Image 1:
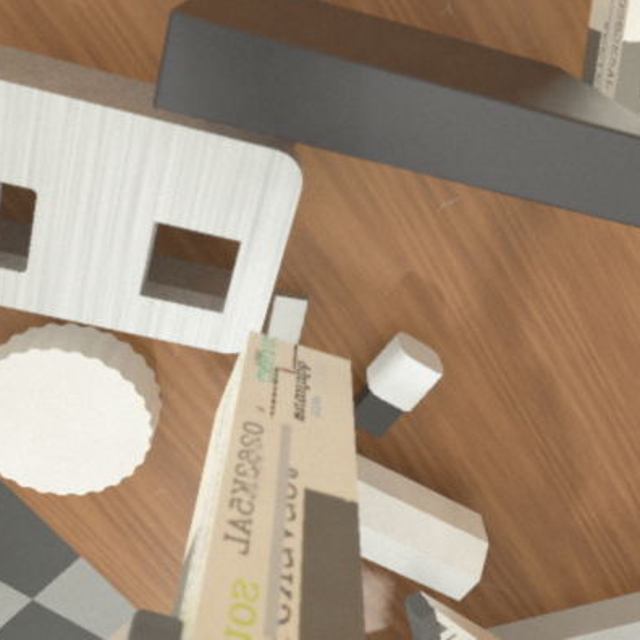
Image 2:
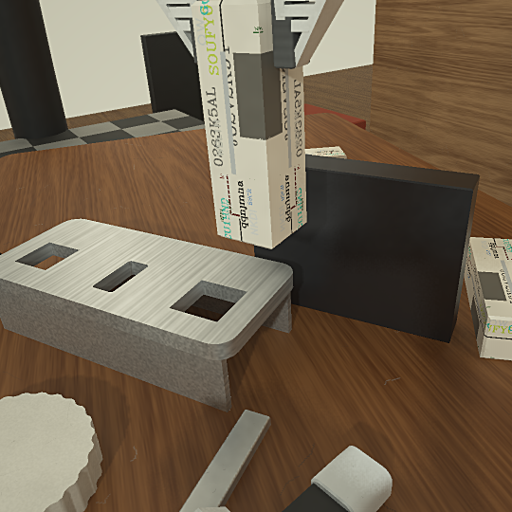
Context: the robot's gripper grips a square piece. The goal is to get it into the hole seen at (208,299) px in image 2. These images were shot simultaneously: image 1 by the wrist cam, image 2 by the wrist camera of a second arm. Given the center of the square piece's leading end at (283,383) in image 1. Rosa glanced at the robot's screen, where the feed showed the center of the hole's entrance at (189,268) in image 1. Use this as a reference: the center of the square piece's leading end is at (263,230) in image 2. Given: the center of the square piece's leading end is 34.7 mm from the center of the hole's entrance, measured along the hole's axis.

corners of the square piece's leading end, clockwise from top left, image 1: (253,332), (343,360), (310,431), (223,405)
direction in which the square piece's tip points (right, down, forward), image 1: [-0.02, -0.34, 0.94]
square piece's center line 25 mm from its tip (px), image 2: (258,158)
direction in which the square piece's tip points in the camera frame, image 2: [0.05, 0.87, 0.48]
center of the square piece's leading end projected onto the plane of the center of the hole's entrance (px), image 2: (268,316)
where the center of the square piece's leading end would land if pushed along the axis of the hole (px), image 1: (290,291)
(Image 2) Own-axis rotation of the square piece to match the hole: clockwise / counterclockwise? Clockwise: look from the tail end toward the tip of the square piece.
counterclockwise
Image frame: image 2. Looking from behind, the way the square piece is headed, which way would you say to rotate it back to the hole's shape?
Counterclockwise.
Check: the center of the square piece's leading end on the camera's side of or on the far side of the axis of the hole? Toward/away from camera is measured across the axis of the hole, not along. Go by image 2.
camera's side
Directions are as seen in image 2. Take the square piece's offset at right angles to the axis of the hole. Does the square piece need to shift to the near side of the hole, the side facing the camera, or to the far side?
far
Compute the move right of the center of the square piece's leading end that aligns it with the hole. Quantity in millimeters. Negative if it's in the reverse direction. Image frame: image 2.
-21
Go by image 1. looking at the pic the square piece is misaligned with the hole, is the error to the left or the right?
to the right
